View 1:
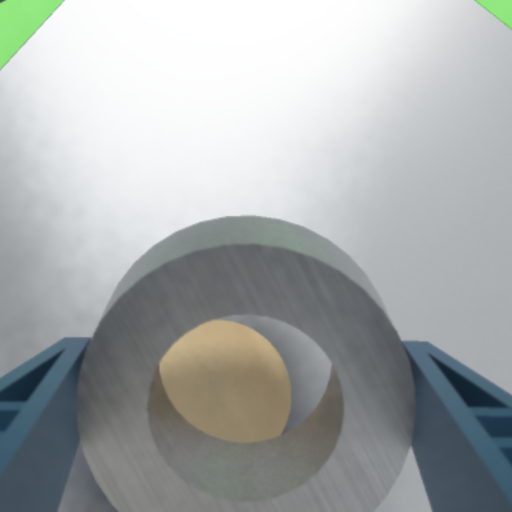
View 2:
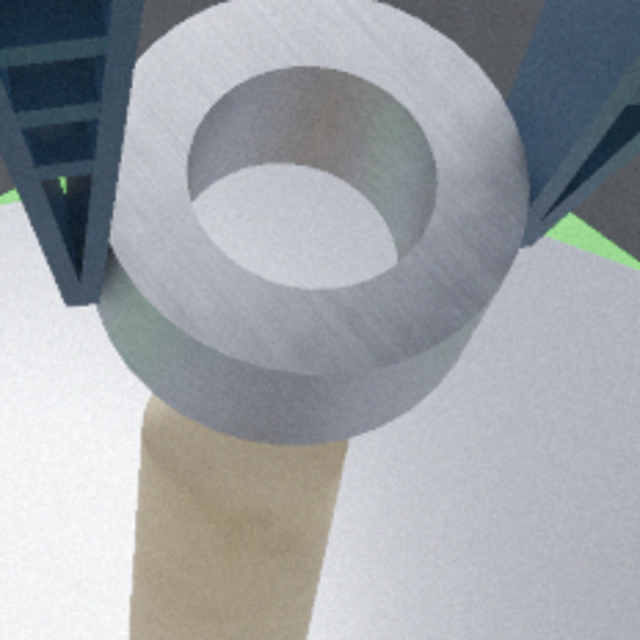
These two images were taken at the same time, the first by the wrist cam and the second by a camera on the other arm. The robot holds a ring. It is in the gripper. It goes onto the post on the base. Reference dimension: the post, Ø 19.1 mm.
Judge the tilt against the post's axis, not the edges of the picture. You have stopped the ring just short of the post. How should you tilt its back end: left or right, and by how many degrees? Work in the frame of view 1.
Right, 2°

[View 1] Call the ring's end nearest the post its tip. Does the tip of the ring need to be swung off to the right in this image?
No.

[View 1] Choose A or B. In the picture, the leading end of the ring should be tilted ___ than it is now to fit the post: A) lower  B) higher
A

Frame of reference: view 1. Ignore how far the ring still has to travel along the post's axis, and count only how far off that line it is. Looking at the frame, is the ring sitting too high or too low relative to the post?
Too high

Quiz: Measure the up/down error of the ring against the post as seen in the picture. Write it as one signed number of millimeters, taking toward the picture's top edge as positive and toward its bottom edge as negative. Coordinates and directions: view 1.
+4.1 mm

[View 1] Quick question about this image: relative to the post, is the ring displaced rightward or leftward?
It's displaced rightward.
